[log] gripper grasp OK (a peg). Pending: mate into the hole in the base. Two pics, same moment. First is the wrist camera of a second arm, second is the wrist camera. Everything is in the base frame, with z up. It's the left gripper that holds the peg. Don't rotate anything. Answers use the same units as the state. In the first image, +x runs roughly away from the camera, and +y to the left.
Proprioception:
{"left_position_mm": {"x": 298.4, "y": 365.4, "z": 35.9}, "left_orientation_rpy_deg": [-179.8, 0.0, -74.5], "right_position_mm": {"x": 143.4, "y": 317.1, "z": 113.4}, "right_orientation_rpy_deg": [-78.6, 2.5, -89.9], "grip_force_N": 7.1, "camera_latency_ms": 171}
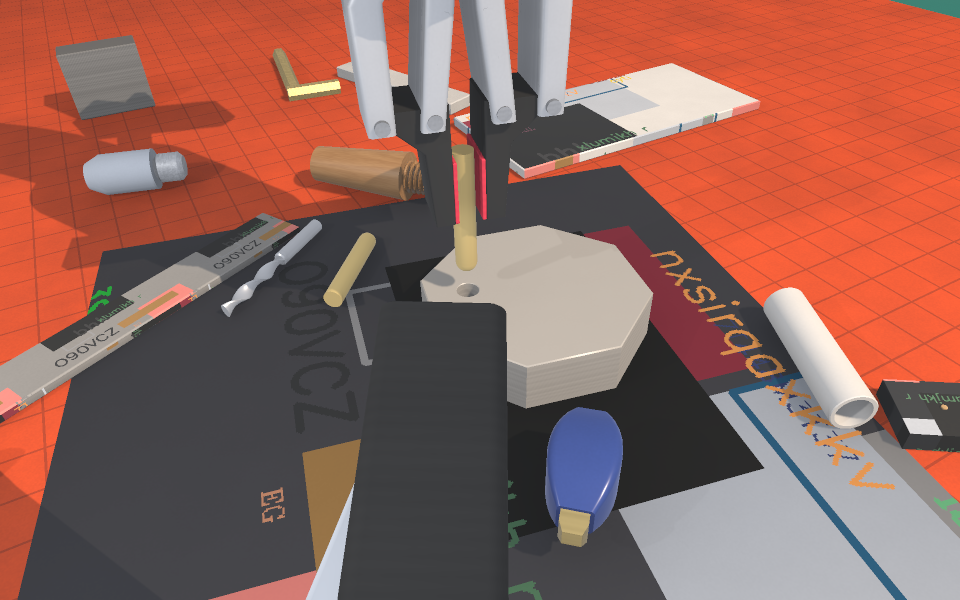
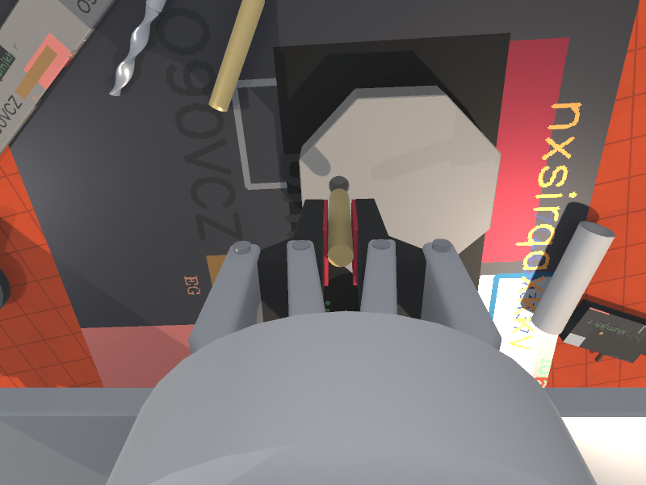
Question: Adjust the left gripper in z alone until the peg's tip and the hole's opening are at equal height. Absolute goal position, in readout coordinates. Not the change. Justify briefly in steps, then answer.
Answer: Now at {"x": 298.4, "y": 365.4, "z": 35.9}
Move by {"x": 0.0, "y": 0.0, "z": -9.3}
x: 298.4 + 0.0 = 298.4
y: 365.4 + 0.0 = 365.4
z: 35.9 - 9.3 = 26.6
=> {"x": 298.4, "y": 365.4, "z": 26.6}
